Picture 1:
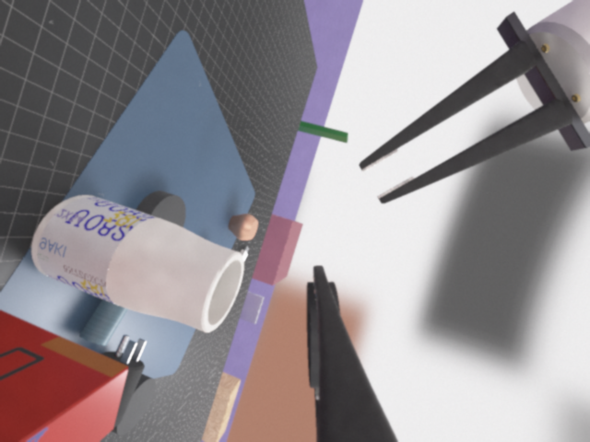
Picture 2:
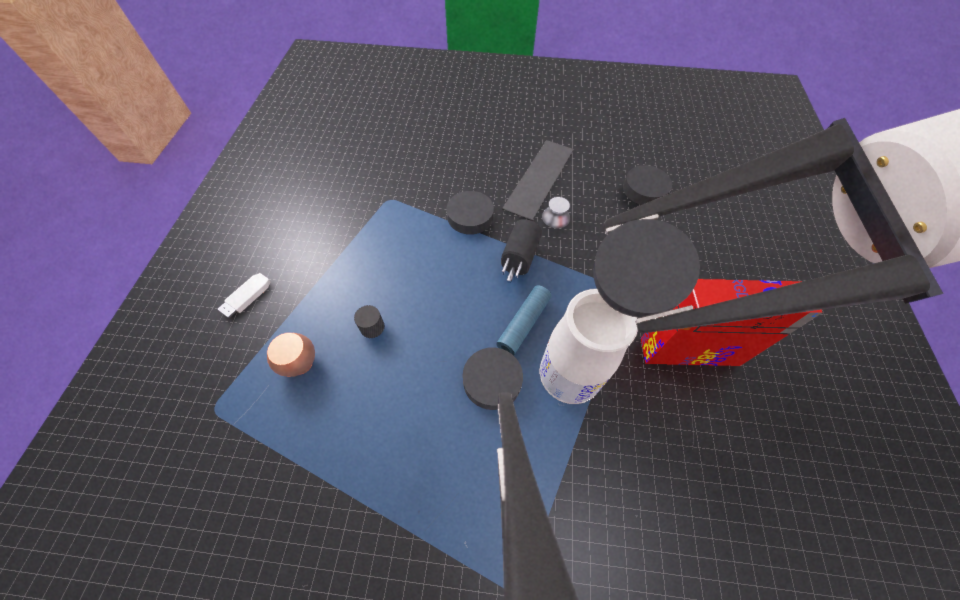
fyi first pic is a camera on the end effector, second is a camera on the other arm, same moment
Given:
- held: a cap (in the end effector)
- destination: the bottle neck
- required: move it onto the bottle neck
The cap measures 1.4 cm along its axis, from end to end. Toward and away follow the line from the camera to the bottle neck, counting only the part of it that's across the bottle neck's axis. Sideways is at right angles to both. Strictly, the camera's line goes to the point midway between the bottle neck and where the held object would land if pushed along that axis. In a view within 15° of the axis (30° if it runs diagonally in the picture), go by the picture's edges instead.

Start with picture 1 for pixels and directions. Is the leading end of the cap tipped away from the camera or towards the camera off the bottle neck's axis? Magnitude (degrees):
towards, 5°
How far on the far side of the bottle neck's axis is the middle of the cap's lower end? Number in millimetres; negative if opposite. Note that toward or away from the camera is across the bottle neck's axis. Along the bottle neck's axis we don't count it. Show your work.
Picture 1: leading end at (308, 332), bottle neck at (226, 291)
Picture 2: leading end at (641, 272), bottle neck at (602, 318)
Let g be the gap along the axis, d the offset away from picture 1's camera, and s the offset downward in picture 1
s ≈ 4.5 mm
In picture 1 it looks 45.5 mm out along the axis: 0.95 g + 0.31 d = 45.5
In picture 2 it looks 5.4 mm across the axis (right is positive): -0.99 d - 0.16 s = 5.4
Solving: g = 49.9 mm, d = -6.2 mm
Answer: -6.2
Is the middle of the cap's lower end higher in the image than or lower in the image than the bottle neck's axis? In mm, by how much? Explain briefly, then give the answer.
Leading end at (308, 332), bottle neck at (226, 291)
Gap along the axis ≈ 49.9 mm
Pushed straight on, it lands at (219, 298)
Its miss has a component of 8.7 px down in the image
Scale that way ≈ 1.93 px/mm
Offset = 8.7 / 1.93 = 4.5 mm
Answer: lower, 4.5 mm
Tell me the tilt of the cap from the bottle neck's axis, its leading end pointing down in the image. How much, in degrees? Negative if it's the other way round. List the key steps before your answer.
Leading end at (308, 332)
10 mm back along its center line: (328, 331)
If it were straight, that would be at (327, 339)
The difference has a component of 7.4 px up in the image
At about 2.1 px/mm, that's 7.4 / 2.1 = 3.5 mm
Its rear end leans asin(3.5 / 10) = 20° that way, so its leading end points down in the image
Answer: 20
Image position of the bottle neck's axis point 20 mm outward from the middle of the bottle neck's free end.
(259, 304)
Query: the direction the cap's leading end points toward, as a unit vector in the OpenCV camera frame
[-1.00, 0.01, -0.01]
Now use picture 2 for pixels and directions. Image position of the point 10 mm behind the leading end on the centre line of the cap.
(644, 266)
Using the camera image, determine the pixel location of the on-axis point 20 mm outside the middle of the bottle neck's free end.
(611, 302)
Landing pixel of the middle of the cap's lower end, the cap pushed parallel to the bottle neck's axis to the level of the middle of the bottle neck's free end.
(613, 316)
